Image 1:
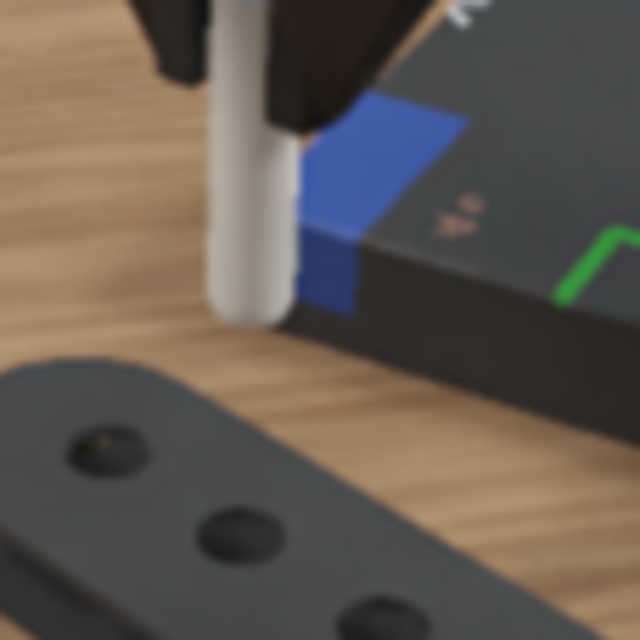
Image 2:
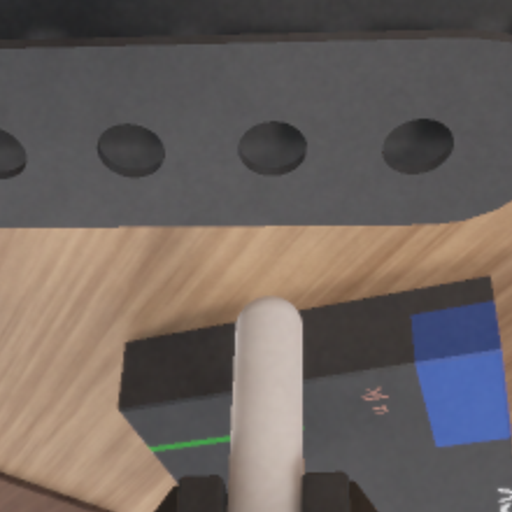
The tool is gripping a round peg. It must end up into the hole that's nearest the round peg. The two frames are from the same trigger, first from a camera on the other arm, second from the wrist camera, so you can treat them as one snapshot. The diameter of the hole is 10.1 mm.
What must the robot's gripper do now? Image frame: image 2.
It's lined up and straight, so slide it straight in.
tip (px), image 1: (249, 321)
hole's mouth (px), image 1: (240, 536)
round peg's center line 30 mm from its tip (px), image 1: (255, 68)
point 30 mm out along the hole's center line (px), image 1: (245, 308)
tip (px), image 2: (269, 303)
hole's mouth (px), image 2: (272, 149)
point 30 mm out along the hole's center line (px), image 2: (270, 312)
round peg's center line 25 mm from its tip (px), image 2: (265, 472)
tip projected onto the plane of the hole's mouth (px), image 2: (271, 152)
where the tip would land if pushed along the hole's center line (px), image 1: (244, 535)
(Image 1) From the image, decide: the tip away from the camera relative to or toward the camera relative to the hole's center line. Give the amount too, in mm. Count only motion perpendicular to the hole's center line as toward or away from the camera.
away, 0.3 mm
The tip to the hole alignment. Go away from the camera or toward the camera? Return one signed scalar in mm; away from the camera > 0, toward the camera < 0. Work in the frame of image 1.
-0.3
